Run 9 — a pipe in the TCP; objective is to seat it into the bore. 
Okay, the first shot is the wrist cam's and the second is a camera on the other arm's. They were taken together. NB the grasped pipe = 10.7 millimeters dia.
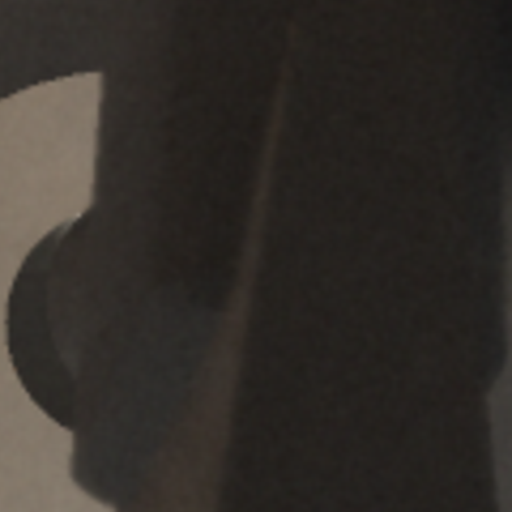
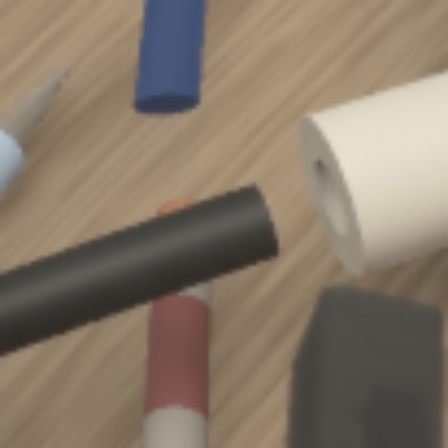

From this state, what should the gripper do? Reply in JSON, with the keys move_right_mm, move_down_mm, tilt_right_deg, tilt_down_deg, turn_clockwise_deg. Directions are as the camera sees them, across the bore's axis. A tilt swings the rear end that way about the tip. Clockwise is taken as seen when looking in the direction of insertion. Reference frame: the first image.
{"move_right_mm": 0.0, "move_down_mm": 0.0, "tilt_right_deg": 0, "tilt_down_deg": 0, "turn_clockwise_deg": 0}
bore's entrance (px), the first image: [124, 324]
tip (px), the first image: [168, 300]
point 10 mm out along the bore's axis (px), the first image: [170, 300]
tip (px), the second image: [265, 220]
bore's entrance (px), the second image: [330, 197]
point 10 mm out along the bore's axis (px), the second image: [263, 220]
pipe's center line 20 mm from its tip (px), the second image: [127, 268]
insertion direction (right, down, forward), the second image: [0.91, -0.35, 0.22]
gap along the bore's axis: 9.7 mm
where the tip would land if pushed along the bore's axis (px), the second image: [330, 197]
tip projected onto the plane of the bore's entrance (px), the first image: [125, 323]
